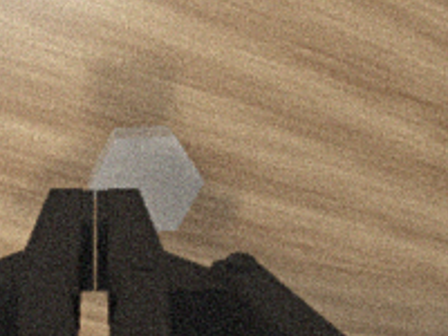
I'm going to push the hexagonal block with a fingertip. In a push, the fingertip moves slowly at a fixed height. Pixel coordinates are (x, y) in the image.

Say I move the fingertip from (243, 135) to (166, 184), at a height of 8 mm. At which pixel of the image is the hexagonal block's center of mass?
(144, 178)

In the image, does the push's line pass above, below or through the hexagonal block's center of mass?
Below it

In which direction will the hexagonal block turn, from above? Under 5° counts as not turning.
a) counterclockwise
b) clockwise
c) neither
b
